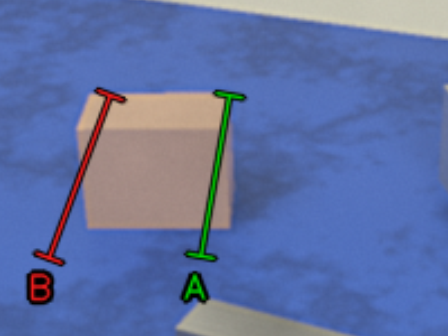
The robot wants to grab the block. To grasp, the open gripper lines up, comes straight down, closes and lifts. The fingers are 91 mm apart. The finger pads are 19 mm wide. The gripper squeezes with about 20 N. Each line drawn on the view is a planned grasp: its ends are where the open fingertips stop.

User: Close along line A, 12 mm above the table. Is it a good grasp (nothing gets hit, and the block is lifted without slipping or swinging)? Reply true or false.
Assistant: true
